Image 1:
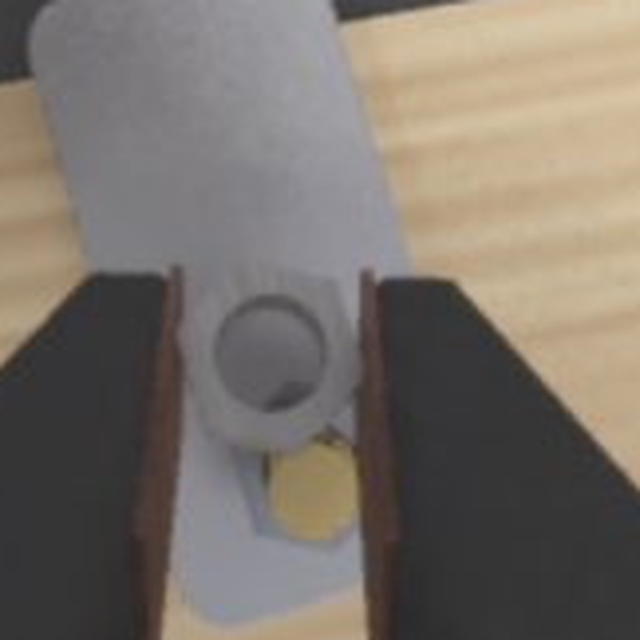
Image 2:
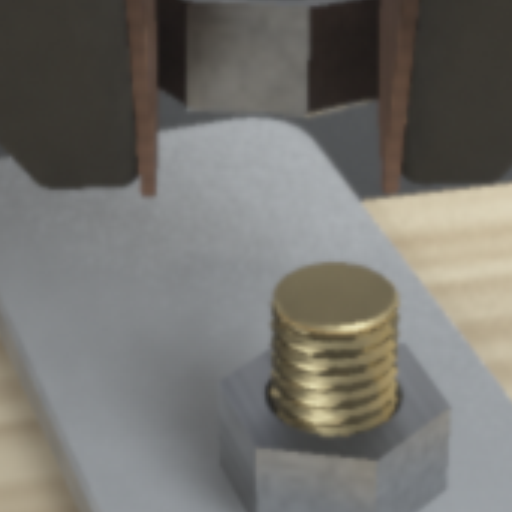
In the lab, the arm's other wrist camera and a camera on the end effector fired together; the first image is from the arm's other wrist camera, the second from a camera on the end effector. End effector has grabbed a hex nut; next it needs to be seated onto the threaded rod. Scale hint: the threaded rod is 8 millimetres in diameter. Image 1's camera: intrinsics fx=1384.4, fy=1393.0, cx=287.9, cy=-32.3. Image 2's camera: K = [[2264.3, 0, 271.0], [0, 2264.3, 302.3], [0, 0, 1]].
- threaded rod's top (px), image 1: (313,490)
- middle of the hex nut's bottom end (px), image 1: (268,365)
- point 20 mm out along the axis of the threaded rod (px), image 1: (321,555)
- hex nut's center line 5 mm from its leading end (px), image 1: (270,355)
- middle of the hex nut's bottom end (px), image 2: (265,94)
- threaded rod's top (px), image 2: (335,293)
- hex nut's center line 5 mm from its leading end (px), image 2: (267,15)
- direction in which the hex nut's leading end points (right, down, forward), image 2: [-0.02, 0.96, 0.29]
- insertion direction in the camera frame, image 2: [0.00, 0.84, 0.54]
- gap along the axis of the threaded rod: 8 mm
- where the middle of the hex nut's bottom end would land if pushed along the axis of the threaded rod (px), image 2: (265,201)
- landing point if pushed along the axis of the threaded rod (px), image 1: (268,352)
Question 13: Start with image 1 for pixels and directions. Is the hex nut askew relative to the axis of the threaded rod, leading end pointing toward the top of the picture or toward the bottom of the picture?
down
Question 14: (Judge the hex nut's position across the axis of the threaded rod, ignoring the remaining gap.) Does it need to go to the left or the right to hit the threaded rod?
right
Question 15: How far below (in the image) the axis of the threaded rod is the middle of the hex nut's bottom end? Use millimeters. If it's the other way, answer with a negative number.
-11
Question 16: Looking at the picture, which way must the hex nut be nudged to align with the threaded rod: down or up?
Down
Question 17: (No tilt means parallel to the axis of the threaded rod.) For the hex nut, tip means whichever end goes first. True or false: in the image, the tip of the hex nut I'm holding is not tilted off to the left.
False
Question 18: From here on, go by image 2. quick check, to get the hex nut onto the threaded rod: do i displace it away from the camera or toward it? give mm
toward the camera, 11 mm
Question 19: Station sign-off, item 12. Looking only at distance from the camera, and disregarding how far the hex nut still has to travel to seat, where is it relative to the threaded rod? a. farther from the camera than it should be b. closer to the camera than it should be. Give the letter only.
a
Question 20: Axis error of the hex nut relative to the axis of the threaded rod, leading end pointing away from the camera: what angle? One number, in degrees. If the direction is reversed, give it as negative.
-16
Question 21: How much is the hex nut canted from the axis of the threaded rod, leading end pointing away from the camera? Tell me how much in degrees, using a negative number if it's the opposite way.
-16
